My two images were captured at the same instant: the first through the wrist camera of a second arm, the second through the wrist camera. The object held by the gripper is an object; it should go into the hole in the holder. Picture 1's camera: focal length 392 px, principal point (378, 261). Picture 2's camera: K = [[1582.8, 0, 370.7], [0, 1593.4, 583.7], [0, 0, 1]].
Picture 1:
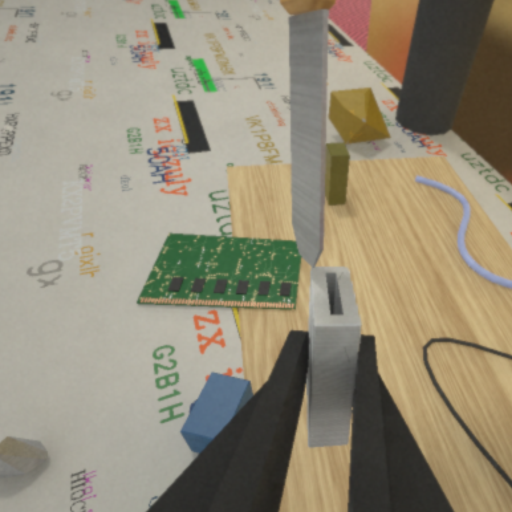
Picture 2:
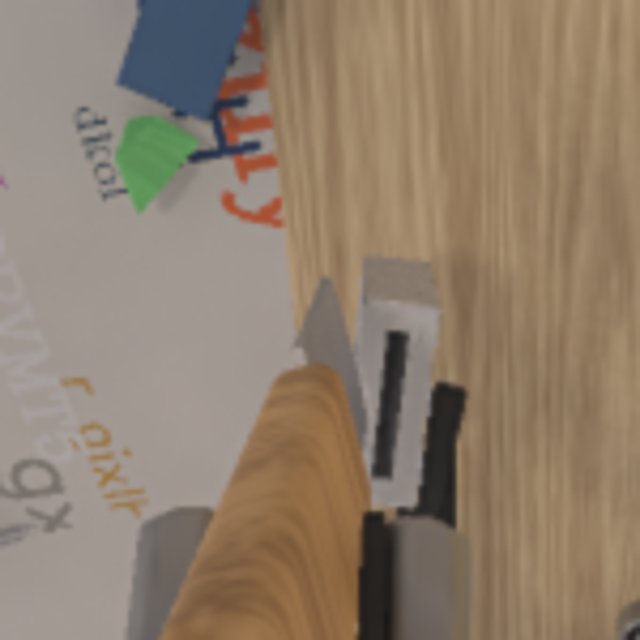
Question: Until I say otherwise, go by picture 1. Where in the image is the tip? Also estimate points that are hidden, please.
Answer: (306, 260)
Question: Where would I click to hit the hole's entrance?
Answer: (333, 291)
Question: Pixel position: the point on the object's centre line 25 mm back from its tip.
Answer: (306, 178)
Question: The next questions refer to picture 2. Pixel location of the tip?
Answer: (347, 339)
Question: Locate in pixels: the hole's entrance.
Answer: (389, 406)
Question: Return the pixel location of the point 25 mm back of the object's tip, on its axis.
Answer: (339, 372)
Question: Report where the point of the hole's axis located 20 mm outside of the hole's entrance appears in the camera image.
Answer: (391, 439)
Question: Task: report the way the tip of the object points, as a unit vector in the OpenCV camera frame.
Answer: [0.03, -0.32, 0.95]
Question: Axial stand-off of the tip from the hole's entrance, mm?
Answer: 5 mm
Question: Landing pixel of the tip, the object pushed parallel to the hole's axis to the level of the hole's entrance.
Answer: (348, 333)
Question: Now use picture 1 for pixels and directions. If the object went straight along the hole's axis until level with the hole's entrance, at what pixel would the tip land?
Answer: (306, 273)
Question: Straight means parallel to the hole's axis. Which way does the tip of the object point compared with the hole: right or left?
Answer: Right
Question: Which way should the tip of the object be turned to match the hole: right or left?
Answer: Left
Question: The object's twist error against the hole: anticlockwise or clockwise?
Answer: The twist error is anticlockwise.
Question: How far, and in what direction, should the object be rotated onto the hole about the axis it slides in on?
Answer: 21 degrees clockwise
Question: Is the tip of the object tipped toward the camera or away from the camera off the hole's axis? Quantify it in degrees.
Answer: 1° toward
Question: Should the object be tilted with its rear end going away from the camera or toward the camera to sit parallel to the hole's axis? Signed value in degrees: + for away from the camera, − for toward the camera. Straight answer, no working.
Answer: -1
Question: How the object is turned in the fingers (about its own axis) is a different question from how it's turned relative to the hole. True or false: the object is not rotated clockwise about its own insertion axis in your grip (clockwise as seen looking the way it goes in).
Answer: True
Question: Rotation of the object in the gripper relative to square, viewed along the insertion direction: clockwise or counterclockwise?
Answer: Counterclockwise
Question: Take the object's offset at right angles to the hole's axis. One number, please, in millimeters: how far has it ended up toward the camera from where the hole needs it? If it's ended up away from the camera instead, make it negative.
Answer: -10 mm
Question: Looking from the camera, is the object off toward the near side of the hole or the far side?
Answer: Far side
